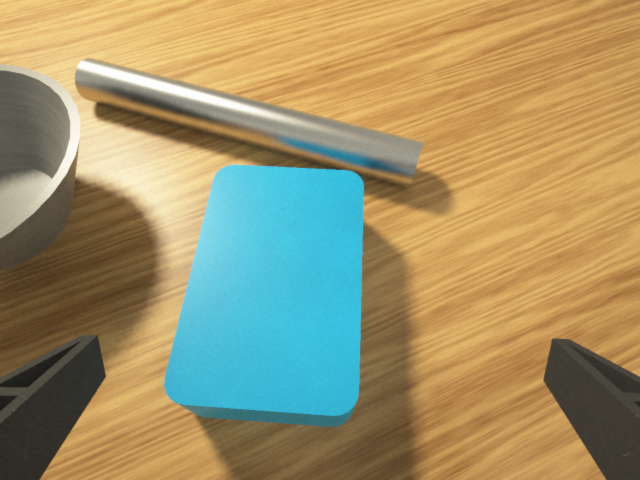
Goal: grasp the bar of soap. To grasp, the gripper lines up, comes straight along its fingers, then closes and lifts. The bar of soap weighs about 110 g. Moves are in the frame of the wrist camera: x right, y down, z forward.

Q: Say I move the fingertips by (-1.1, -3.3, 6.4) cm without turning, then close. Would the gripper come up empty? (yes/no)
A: no

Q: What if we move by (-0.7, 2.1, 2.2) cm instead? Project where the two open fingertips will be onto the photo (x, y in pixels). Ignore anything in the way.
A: (115, 408) and (482, 412)

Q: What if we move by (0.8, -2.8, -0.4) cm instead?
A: (129, 242) and (592, 244)
